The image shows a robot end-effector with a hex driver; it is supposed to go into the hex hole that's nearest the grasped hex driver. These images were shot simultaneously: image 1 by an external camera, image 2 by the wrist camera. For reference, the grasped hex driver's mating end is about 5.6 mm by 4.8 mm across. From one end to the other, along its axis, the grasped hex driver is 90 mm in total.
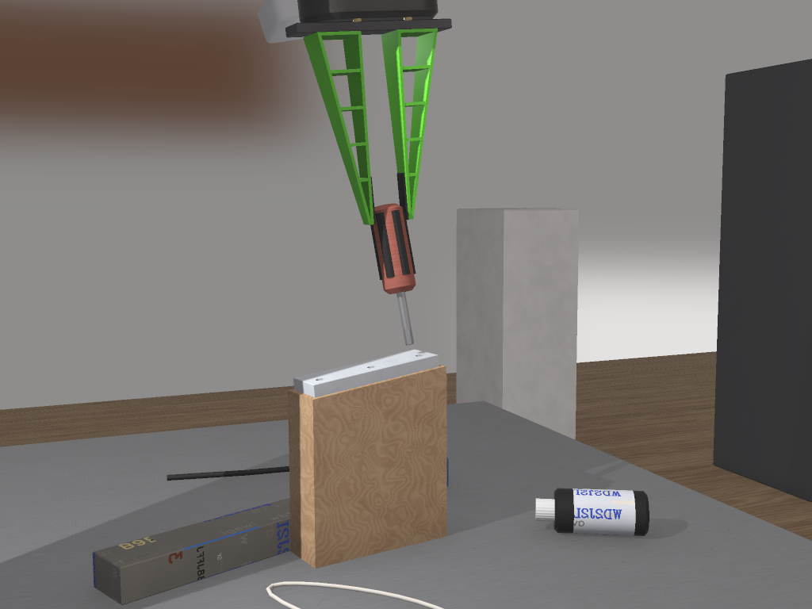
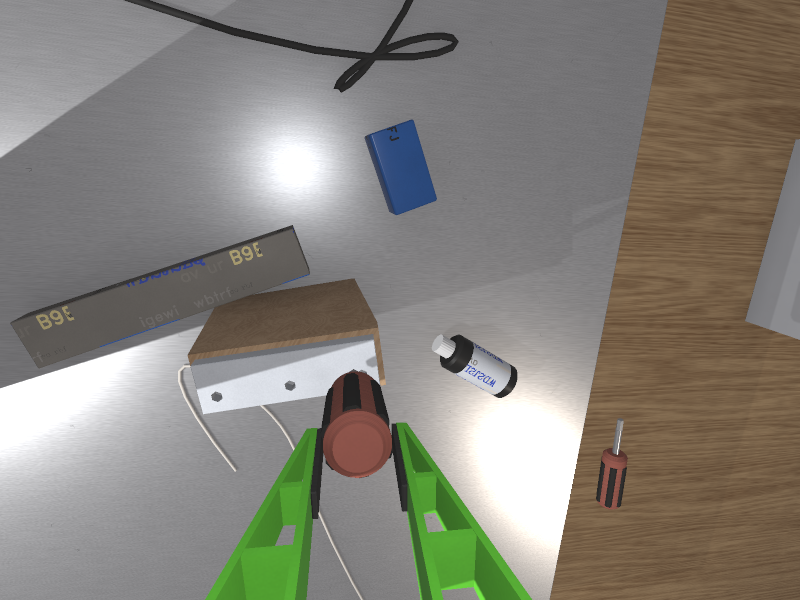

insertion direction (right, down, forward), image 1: [0.09, 0.98, 0.16]
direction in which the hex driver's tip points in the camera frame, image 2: [-0.11, -0.09, 0.99]
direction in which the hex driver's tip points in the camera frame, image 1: [0.17, 0.98, -0.02]
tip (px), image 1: (409,344)
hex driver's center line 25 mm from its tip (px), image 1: (403,305)
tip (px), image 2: (353,374)

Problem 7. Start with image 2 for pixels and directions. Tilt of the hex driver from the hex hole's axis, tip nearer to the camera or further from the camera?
further

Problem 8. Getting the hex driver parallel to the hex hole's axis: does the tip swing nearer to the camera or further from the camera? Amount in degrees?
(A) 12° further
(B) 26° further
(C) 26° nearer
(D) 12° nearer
D
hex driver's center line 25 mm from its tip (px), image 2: (354,388)
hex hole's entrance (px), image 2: (362,374)
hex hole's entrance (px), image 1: (419,355)

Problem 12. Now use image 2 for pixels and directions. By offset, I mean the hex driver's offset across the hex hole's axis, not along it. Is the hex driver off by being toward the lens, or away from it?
Toward the lens, 4.0 mm.

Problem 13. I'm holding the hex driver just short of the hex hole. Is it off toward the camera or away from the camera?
It's off toward the camera.
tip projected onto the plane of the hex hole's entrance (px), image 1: (410,355)
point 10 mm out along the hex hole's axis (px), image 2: (362,384)
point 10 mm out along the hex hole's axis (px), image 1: (418,340)
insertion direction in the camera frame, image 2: [-0.11, -0.28, 0.95]
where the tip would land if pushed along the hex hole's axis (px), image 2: (353,368)
